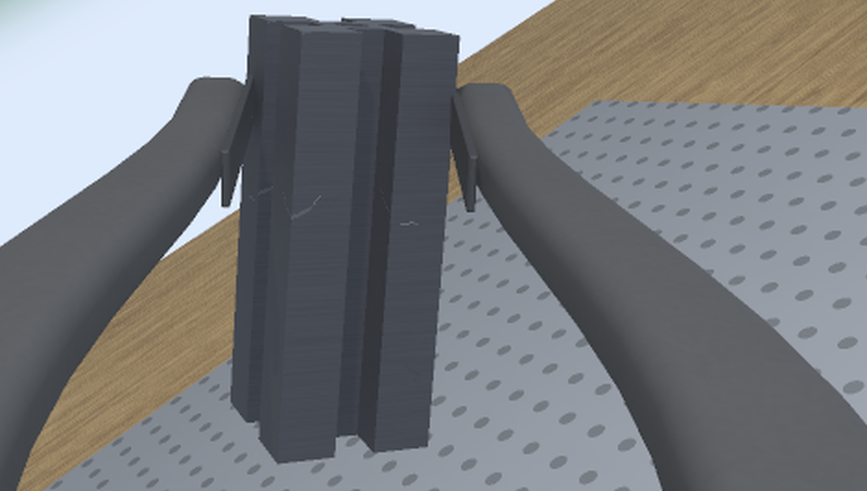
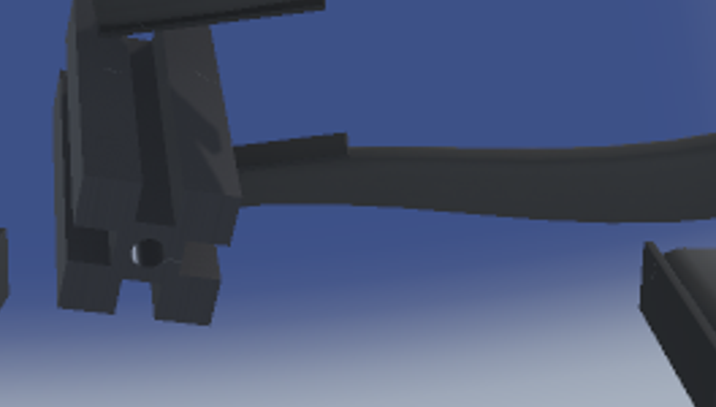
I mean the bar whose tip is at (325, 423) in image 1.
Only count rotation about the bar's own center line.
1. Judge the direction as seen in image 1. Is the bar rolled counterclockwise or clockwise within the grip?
Counterclockwise
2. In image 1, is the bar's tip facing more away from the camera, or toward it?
Away
